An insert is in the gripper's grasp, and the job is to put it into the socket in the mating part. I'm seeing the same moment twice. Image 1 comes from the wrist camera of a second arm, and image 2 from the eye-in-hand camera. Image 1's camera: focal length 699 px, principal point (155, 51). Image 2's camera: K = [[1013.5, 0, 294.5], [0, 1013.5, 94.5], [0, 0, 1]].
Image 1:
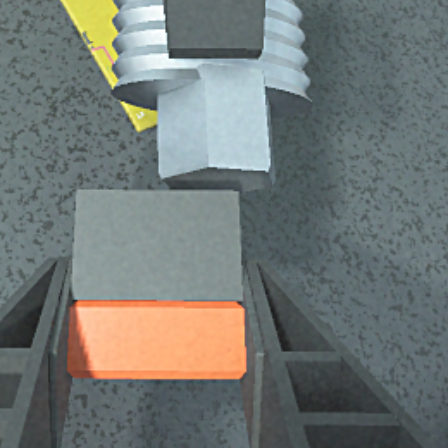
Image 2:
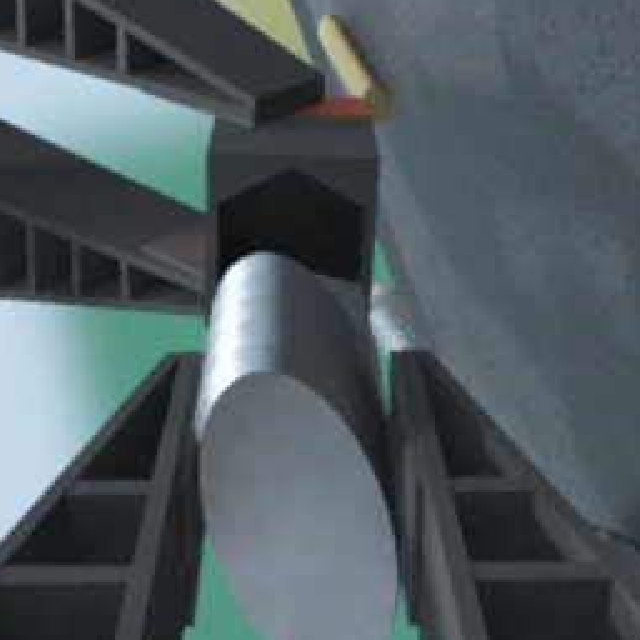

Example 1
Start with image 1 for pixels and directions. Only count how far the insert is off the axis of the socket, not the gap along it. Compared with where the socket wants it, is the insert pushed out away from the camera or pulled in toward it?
Pushed out

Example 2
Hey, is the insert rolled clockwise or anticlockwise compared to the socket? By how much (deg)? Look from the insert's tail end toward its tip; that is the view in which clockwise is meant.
17 degrees anticlockwise

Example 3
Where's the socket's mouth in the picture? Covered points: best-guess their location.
(157, 205)

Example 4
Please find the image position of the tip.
(218, 182)

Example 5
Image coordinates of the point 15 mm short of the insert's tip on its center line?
(214, 107)

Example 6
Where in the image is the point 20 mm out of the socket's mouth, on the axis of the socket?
(157, 103)

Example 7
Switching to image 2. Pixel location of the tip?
(298, 335)

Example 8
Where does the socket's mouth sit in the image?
(290, 244)

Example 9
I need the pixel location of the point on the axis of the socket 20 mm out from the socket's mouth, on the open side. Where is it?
(290, 317)

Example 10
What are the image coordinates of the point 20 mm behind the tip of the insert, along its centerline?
(299, 420)

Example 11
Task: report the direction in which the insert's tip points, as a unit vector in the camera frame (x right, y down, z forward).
[0.00, -0.29, 0.96]

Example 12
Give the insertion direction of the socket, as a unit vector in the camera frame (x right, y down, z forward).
[0.00, -0.30, 0.95]

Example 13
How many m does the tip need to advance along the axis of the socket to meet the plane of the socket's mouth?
0.005 m

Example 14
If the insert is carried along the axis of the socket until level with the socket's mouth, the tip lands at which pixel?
(298, 317)

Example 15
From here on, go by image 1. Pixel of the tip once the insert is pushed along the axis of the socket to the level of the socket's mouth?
(219, 208)
